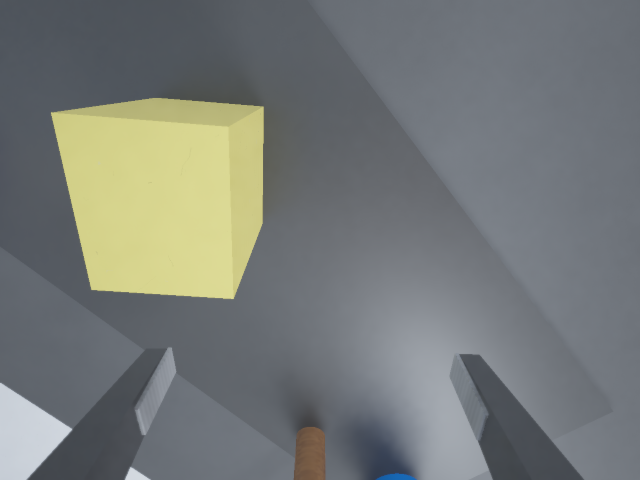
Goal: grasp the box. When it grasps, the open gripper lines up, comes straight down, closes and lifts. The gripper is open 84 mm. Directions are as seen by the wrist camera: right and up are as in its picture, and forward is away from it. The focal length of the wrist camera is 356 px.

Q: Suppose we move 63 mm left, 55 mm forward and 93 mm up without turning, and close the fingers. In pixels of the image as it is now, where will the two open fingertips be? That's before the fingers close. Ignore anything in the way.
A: (85, 115) and (270, 119)

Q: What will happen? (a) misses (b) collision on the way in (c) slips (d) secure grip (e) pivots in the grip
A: d

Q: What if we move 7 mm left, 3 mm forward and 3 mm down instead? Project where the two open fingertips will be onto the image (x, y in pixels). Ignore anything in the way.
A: (157, 365) and (427, 369)
